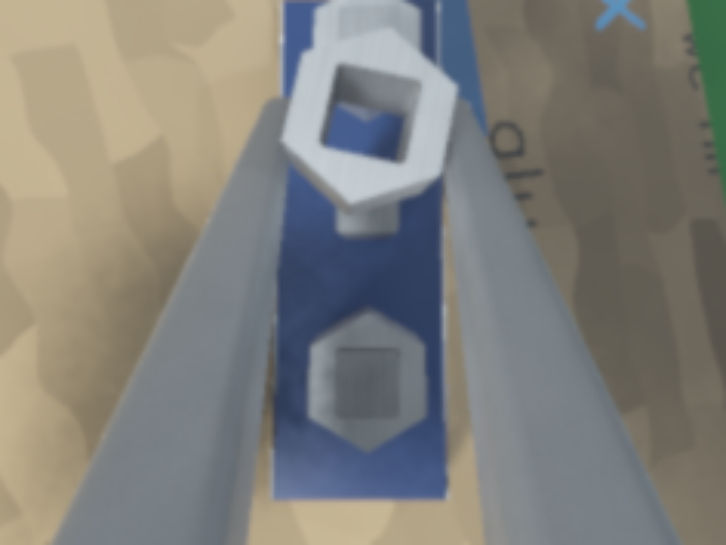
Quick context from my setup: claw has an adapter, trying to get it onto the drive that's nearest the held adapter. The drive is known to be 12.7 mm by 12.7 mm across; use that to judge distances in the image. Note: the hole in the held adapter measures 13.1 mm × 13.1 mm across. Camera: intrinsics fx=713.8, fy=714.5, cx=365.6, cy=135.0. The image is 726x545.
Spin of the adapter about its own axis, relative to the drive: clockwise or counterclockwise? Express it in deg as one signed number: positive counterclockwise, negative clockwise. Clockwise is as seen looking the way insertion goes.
-12

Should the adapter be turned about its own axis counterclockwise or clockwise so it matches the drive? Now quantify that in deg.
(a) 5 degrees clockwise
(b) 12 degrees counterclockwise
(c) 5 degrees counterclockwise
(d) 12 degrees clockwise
b

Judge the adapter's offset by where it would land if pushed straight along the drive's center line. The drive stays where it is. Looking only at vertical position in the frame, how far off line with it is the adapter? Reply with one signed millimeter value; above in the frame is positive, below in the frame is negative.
+8.9 mm

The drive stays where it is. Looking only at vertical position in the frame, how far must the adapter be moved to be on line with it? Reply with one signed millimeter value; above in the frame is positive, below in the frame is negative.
-8.9 mm

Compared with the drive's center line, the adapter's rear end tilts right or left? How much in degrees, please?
Right, 3 degrees

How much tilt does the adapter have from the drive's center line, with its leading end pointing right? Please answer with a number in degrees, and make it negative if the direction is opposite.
-3
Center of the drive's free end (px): (367, 201)
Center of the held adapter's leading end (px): (363, 143)
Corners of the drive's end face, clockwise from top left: (337, 171), (397, 171), (398, 232), (336, 232)
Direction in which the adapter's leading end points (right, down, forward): [-0.05, 0.18, 0.98]
